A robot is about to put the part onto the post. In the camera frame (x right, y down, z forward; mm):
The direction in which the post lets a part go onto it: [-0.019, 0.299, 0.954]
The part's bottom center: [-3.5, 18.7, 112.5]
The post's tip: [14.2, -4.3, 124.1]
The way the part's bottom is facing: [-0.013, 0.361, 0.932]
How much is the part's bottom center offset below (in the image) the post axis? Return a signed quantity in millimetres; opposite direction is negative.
25
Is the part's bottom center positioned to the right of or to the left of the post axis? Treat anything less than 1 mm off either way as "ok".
left
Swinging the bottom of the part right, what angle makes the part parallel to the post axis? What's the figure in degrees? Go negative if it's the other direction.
0
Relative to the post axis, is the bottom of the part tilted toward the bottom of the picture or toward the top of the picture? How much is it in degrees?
4° down
